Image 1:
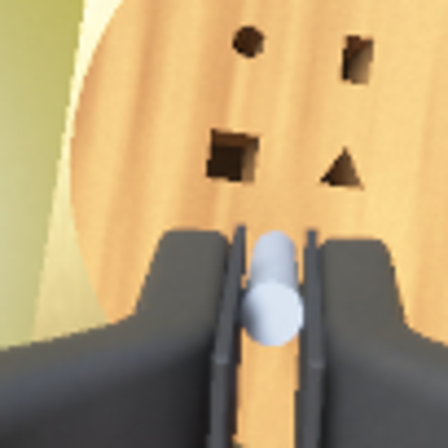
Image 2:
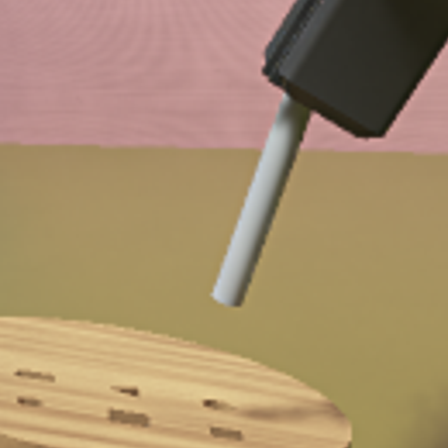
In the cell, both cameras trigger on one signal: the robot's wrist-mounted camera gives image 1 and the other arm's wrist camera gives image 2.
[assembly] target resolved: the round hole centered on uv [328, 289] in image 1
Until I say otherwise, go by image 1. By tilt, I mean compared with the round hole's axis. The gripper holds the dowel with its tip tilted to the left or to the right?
The tip is tilted to the right.

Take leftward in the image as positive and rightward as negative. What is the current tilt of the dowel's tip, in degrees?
-8.2°

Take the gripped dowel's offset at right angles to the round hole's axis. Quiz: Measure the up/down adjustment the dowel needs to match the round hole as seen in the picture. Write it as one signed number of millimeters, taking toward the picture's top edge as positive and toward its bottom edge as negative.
-4 mm

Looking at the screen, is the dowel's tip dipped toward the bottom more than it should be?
No

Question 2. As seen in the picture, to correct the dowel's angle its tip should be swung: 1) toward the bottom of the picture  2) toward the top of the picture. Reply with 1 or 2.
1

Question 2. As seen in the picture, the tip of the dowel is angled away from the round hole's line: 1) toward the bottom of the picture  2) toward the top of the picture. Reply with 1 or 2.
2

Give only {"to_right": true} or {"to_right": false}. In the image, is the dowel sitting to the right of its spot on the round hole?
{"to_right": false}

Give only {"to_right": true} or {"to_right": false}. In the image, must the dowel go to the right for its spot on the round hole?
{"to_right": true}
